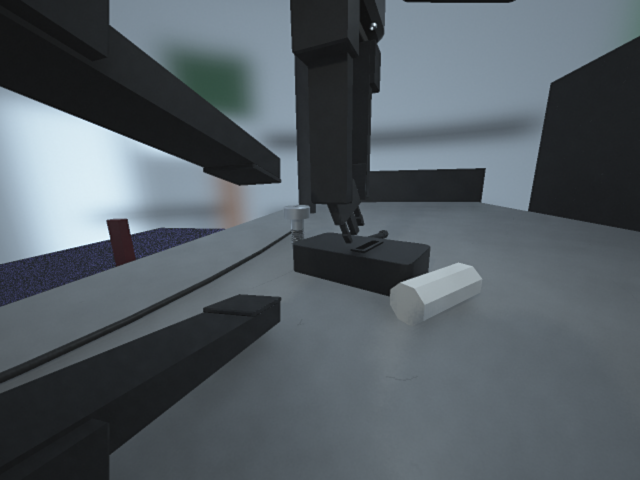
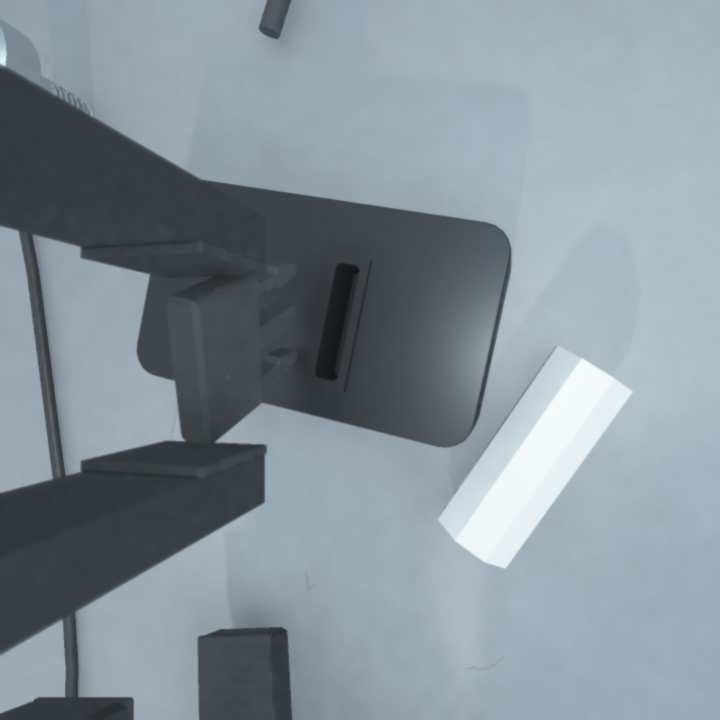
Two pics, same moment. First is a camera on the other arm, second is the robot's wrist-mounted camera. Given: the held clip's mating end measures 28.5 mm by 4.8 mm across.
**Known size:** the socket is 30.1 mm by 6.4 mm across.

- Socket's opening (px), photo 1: [367, 244]
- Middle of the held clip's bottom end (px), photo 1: [355, 233]
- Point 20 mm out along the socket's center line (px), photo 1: [368, 218]
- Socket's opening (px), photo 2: [336, 321]
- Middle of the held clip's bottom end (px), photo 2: [288, 312]
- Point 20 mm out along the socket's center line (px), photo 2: [310, 316]
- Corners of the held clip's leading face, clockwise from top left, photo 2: [278, 260], [296, 264], [296, 360], [280, 356]
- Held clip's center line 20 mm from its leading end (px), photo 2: [241, 342]
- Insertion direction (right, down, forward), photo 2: [0.25, 0.00, 0.97]
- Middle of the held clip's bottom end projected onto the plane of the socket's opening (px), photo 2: [299, 314]
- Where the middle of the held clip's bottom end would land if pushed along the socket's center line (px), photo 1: [355, 242]

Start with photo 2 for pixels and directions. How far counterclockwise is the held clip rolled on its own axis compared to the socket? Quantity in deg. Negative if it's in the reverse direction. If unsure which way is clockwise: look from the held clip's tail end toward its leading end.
0

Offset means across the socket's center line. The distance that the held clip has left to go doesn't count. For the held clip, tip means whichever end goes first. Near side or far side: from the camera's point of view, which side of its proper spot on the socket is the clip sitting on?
Far side

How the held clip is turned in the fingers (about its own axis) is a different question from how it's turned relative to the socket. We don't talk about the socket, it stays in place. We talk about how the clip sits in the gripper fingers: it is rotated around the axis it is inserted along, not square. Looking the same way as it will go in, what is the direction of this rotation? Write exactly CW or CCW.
CW

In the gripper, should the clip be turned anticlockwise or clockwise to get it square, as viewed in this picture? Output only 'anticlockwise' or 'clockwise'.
anticlockwise

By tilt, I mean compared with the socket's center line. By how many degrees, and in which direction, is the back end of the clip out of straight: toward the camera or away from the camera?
7°, away from the camera

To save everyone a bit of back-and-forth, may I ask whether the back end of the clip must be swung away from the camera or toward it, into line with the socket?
Toward

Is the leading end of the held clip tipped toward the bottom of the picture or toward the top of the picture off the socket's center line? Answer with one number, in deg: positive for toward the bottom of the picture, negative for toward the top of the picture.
-25

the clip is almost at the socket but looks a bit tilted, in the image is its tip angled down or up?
its tip is angled up.

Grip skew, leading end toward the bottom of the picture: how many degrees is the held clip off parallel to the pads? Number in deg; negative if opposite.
-23
